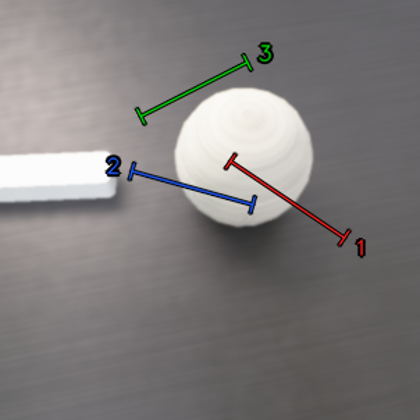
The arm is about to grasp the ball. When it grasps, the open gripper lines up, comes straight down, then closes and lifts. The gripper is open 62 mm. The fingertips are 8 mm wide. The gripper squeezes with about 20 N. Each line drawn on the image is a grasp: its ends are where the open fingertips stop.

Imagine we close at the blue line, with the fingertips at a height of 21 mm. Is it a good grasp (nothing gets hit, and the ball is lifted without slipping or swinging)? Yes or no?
No
